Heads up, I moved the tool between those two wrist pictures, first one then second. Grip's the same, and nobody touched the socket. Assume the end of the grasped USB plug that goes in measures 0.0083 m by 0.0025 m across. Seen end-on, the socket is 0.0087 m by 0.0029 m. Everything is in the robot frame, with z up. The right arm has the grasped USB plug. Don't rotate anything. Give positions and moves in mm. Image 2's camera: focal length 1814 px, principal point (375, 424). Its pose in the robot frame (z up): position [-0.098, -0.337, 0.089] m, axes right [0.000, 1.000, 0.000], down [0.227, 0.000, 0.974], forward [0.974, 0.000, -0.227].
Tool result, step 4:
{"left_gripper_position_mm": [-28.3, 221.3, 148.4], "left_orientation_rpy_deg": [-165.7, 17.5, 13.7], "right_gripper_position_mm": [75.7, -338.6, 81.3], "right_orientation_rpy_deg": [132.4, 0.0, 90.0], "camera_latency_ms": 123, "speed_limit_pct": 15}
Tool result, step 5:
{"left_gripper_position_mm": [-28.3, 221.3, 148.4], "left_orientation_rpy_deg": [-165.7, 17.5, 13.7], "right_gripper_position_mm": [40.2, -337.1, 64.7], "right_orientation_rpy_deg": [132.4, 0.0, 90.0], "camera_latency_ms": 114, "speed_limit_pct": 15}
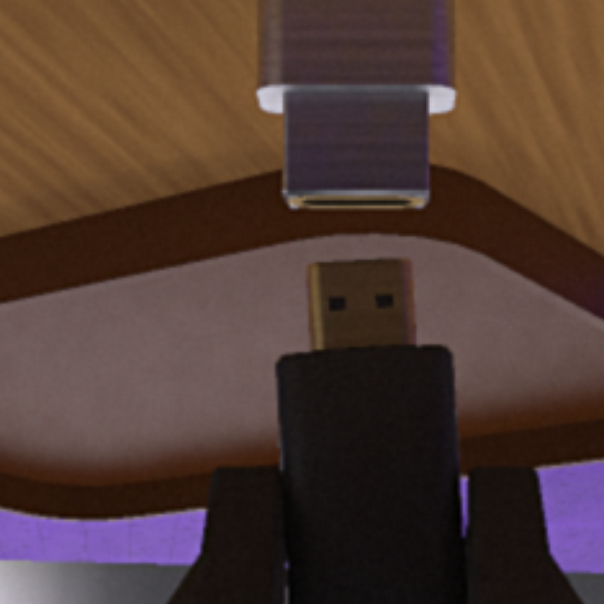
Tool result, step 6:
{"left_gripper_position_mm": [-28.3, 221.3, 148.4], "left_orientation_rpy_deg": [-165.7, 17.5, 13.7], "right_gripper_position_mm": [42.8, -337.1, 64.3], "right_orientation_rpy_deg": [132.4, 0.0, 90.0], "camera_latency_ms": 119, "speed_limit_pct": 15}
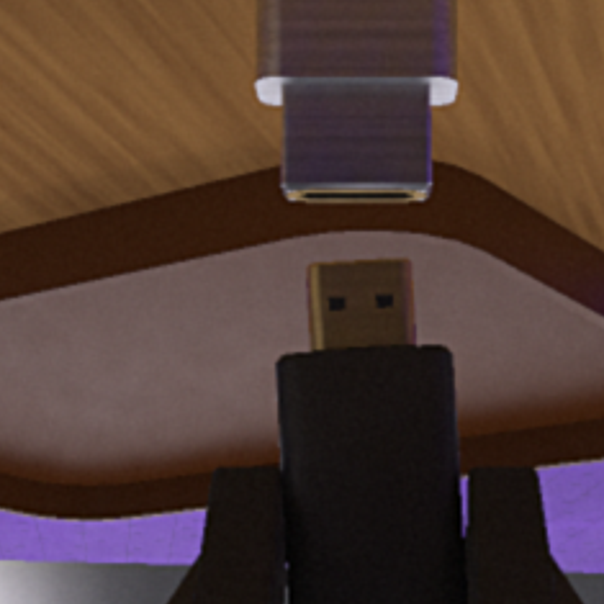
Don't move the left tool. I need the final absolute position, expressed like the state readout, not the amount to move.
[-28.3, 221.3, 148.4]
